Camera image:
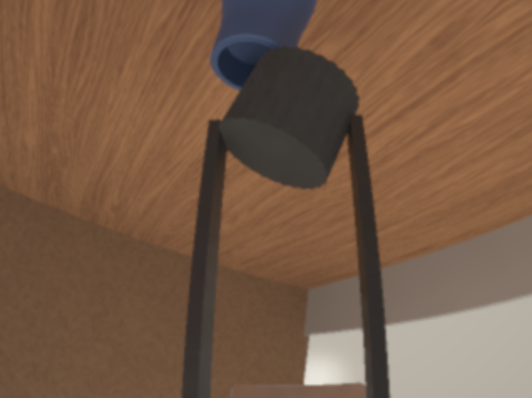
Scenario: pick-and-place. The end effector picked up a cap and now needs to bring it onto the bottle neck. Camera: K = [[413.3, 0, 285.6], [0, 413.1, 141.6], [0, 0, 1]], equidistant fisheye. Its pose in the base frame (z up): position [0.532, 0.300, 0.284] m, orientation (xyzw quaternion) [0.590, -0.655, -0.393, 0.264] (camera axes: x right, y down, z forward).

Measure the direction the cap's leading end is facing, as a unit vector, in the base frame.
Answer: [0.02, -0.31, -0.95]
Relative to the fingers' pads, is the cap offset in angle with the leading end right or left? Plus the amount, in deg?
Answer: Right, 25 degrees
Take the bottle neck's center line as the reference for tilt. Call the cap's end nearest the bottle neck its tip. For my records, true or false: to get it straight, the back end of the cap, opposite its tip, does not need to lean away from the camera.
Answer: True
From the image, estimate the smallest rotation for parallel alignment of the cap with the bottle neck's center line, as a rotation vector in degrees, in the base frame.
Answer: [18, 1, 0]
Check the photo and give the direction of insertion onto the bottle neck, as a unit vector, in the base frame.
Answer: [0.00, 0.00, -1.00]
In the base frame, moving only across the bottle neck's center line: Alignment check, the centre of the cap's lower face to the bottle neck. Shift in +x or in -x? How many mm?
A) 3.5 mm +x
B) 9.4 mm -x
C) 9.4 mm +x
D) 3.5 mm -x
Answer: A
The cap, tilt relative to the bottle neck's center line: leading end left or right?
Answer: Right
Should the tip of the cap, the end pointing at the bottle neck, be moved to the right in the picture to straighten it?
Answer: No
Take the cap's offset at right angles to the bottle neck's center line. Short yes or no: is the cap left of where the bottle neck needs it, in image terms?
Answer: No
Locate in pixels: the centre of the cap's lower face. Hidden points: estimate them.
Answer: (307, 86)
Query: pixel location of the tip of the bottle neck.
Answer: (251, 67)
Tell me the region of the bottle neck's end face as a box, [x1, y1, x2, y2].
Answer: [211, 36, 292, 94]
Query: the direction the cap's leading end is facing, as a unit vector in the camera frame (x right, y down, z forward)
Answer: [0.41, -0.79, 0.45]
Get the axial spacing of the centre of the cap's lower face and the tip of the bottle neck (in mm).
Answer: 7.0 mm
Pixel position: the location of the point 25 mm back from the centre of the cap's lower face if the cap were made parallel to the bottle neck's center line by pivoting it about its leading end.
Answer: (300, 147)
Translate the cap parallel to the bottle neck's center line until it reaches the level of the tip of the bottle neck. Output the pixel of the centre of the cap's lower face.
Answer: (309, 72)
